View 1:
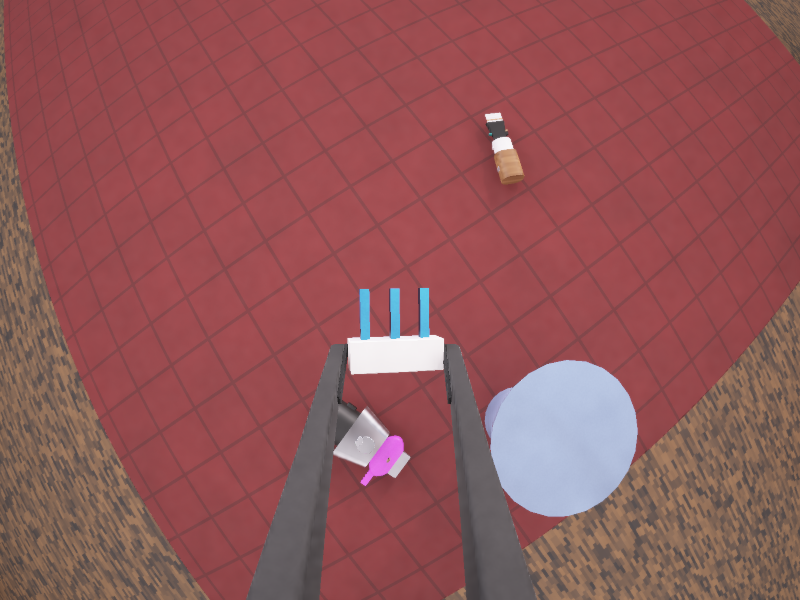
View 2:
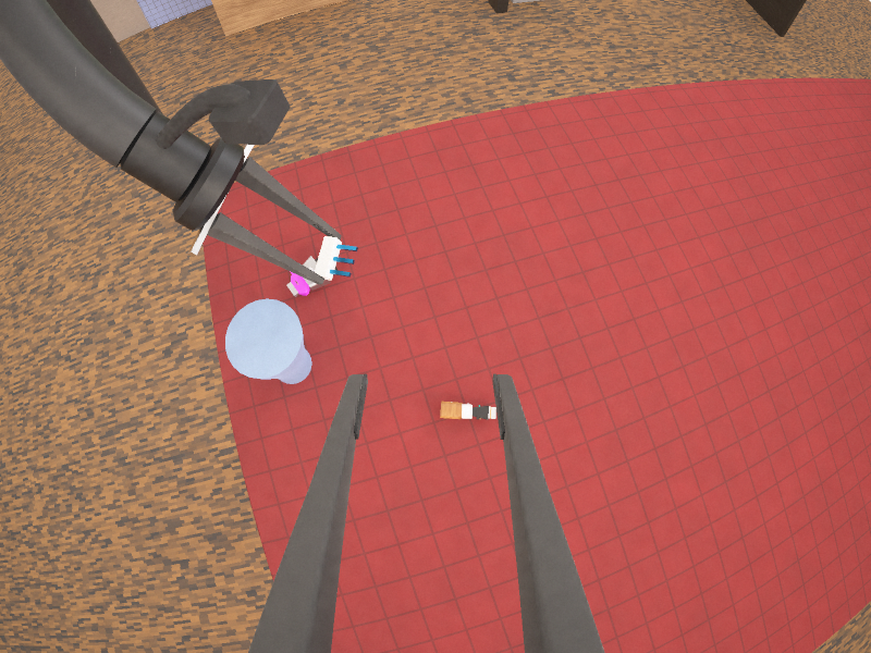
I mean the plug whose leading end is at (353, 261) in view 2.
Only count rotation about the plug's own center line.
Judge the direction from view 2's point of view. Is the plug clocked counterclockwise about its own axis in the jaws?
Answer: Yes
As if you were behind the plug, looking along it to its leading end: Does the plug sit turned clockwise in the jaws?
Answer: Yes
